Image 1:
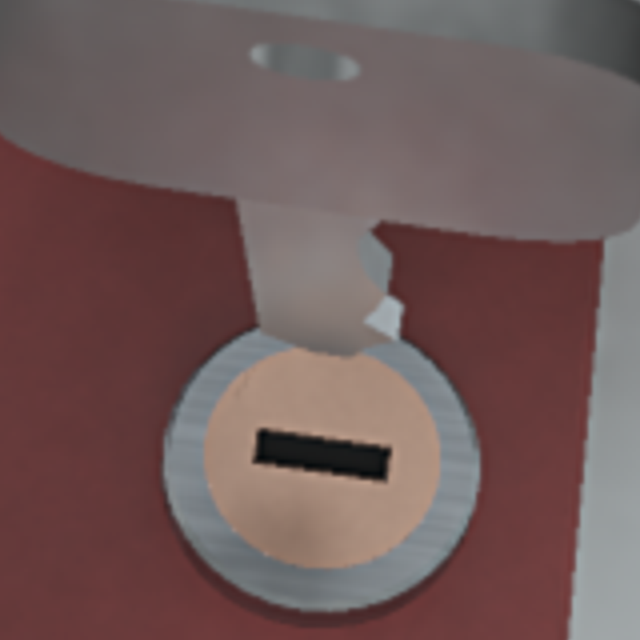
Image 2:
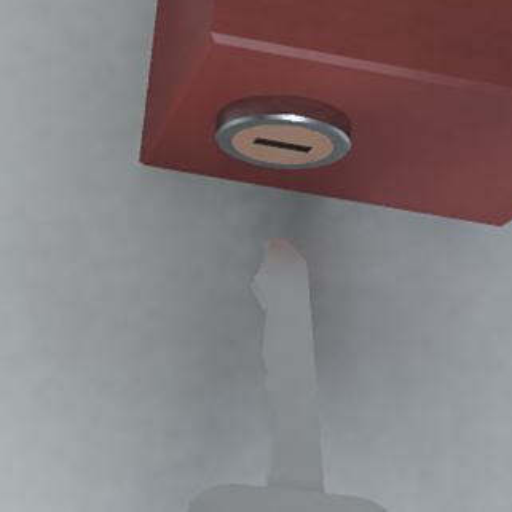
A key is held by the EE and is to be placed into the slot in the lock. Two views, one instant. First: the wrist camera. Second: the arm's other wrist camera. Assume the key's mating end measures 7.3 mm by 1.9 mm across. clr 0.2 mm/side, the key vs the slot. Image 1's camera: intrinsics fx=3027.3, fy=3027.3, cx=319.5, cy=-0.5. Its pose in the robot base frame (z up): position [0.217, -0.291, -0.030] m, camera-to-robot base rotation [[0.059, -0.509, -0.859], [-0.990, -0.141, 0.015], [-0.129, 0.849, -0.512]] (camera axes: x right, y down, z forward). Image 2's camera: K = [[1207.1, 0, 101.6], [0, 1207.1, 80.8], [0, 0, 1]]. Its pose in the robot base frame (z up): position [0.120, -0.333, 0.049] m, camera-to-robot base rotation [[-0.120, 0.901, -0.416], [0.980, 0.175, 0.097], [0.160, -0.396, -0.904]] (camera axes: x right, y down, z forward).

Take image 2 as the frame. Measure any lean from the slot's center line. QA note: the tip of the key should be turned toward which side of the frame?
Right
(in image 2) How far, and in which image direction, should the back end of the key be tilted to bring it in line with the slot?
6° to the left
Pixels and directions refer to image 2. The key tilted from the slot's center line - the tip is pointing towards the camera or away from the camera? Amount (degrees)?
12° away
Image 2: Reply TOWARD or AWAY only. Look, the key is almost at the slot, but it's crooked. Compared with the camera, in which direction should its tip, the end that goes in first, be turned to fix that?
TOWARD
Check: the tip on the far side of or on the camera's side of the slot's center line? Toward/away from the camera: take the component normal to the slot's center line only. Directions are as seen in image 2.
far side
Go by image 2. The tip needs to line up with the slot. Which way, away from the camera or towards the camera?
towards
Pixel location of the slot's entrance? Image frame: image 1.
(322, 455)
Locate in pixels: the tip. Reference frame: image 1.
(334, 338)
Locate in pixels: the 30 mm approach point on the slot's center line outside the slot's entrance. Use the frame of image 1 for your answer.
(359, 216)
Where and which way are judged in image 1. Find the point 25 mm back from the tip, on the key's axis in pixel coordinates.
(326, 221)
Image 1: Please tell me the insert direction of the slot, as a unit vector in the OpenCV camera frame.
[-0.06, 0.51, 0.86]
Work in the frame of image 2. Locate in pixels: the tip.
(275, 241)
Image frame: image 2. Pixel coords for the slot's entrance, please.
(282, 145)
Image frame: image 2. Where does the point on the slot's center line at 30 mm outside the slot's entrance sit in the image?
(268, 371)
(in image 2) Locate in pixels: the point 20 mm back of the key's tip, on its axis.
(284, 389)
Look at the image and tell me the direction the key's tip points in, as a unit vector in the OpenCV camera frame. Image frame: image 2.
[0.03, -0.80, 0.60]
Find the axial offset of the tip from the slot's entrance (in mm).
12.9
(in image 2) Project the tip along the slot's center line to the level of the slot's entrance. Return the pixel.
(281, 148)
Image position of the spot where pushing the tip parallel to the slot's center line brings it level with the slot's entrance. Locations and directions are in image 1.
(320, 432)
